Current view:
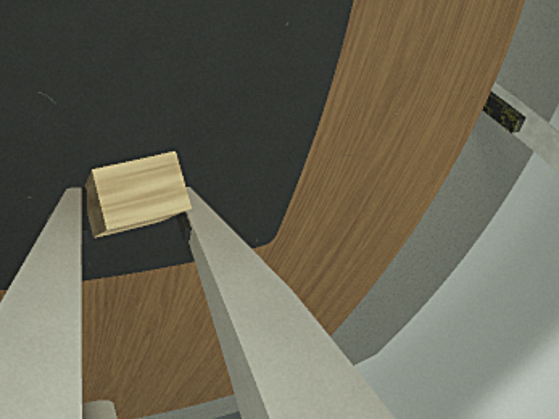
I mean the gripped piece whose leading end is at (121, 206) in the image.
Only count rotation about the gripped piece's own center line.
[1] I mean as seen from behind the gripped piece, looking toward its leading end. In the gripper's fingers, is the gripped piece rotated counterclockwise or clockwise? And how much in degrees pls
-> 13.2° counterclockwise

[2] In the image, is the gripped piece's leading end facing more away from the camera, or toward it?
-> away

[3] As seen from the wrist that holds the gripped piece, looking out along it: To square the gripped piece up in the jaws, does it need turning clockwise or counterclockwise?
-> clockwise
